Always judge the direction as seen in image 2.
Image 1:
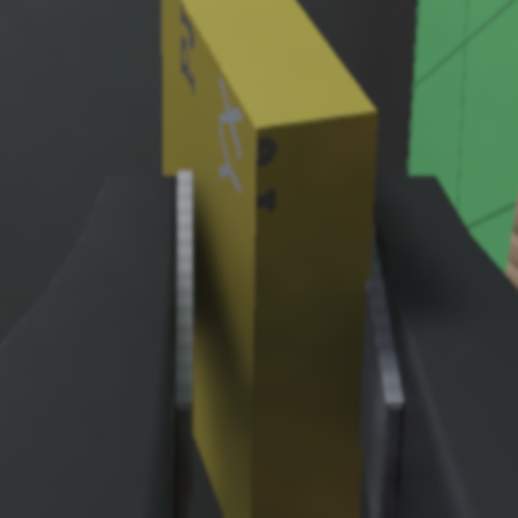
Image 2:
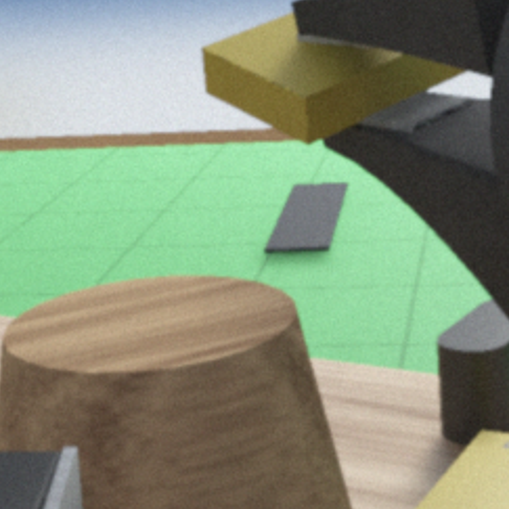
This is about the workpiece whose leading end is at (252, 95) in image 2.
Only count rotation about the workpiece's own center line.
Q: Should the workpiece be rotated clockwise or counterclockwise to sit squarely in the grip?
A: Counterclockwise
